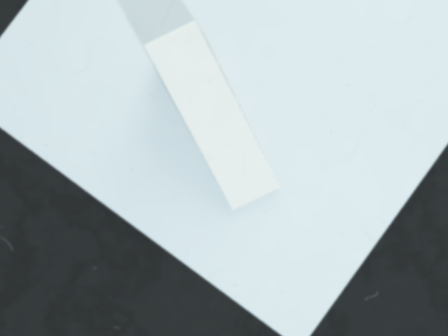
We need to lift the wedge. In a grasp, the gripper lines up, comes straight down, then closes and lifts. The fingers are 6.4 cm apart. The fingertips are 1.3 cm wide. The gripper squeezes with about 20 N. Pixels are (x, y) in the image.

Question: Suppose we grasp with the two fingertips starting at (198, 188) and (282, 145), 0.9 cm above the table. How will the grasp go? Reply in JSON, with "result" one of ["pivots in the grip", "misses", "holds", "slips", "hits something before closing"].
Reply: {"result": "holds"}
